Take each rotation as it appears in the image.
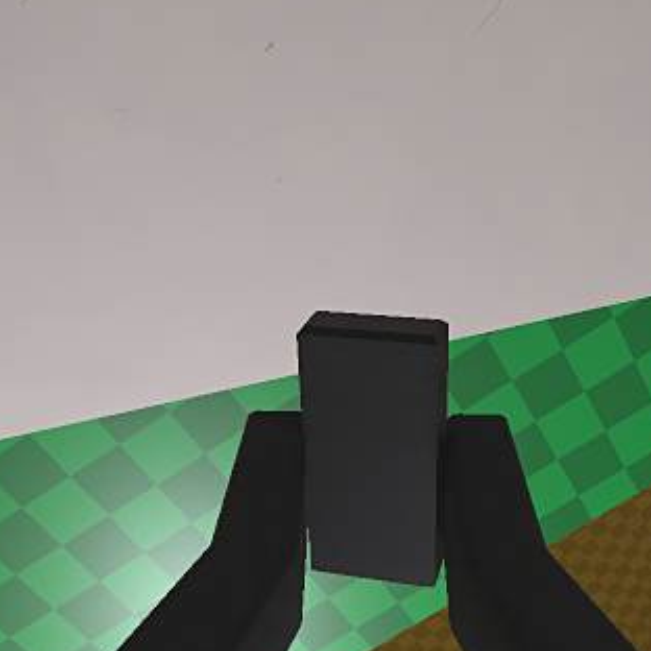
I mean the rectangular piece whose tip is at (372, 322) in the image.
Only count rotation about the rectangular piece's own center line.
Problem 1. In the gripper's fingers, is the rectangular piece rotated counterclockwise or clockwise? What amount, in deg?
clockwise, 15°
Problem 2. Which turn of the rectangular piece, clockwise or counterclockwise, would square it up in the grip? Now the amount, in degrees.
counterclockwise, 15°
